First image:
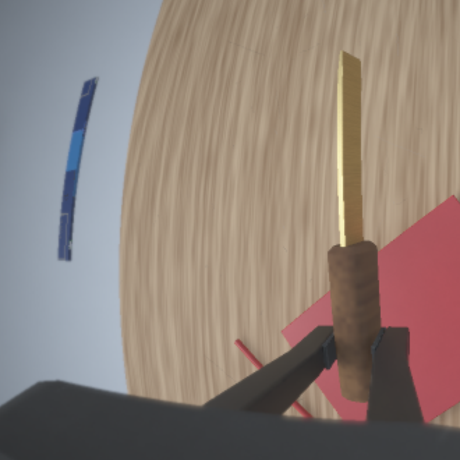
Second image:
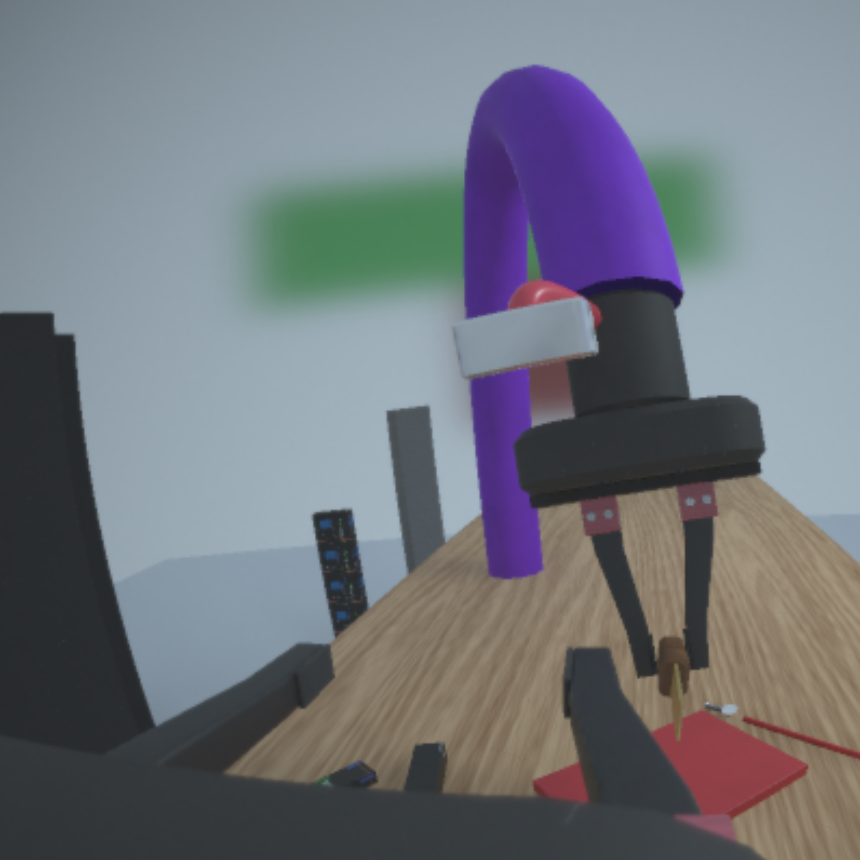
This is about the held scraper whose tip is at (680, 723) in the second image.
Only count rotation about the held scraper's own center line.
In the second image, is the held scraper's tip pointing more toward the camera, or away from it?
toward
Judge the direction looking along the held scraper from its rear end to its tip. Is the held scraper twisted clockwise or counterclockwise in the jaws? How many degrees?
13° counterclockwise
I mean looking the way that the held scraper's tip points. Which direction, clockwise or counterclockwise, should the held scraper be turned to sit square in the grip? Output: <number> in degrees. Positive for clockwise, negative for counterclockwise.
13
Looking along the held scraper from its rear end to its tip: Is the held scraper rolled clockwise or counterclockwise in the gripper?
counterclockwise
